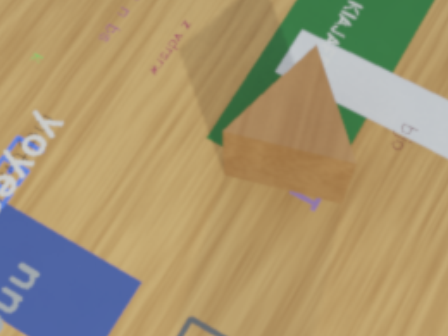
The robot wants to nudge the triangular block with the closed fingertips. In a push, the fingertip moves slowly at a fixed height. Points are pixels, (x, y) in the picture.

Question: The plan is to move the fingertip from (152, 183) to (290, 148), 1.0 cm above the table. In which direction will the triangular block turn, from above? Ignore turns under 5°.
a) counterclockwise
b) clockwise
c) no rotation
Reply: c
